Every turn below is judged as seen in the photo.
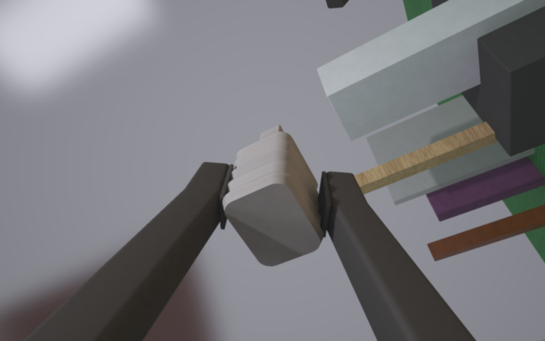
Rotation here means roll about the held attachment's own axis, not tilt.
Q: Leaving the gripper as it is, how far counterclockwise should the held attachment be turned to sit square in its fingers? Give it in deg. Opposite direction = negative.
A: -32
